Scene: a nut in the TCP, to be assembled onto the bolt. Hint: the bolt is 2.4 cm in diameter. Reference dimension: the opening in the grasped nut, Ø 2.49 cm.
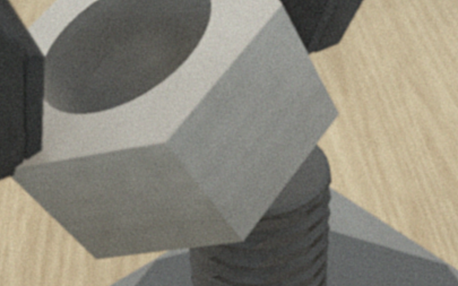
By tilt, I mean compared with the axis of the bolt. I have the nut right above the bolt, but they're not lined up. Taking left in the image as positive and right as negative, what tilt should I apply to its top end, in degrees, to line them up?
-23.3°
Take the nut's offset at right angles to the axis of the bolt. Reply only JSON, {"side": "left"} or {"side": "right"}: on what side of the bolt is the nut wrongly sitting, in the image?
{"side": "left"}
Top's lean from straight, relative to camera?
8.9° toward the camera.
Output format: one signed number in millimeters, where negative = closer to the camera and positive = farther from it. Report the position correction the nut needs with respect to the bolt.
4.6
